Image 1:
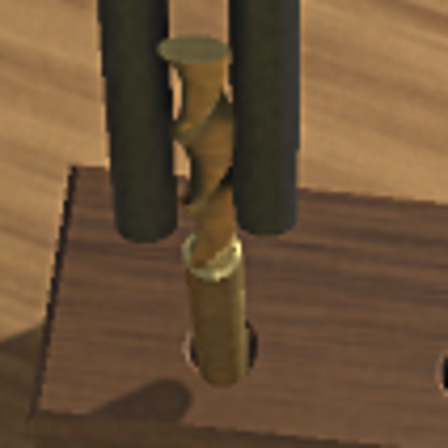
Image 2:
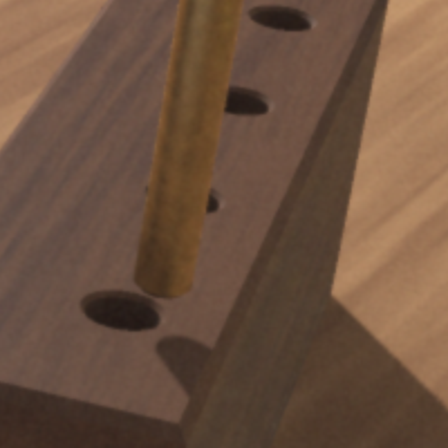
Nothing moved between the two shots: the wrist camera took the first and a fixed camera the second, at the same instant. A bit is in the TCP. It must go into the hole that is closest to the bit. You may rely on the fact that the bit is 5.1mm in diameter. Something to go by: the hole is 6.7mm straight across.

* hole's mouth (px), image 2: (123, 310)
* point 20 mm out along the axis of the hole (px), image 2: (156, 98)
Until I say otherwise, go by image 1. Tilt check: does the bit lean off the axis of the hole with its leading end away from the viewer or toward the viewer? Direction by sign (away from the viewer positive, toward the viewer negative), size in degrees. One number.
1
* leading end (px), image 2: (161, 287)
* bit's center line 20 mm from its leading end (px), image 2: (198, 76)
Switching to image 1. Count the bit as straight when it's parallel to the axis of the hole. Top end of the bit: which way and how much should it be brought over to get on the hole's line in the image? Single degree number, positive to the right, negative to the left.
2°
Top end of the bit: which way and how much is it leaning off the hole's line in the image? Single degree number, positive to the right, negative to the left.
-2°
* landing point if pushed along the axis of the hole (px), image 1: (222, 373)
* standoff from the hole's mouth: 2.8 mm
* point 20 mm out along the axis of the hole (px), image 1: (221, 268)
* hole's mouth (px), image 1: (221, 346)
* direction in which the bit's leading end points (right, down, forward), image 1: [0.00, 0.45, 0.89]
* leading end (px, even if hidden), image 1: (222, 364)
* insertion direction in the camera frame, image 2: [-0.08, 0.88, 0.47]
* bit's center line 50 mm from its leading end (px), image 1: (202, 141)
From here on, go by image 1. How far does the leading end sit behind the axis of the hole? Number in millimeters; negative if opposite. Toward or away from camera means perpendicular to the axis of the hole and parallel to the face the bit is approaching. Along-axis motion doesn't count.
-3.0
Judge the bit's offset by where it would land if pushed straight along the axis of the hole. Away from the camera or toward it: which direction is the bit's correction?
Away from the camera.
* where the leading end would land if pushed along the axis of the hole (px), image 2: (157, 315)
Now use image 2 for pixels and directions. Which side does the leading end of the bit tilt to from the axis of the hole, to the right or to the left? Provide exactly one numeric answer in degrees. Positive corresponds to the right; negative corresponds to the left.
-1
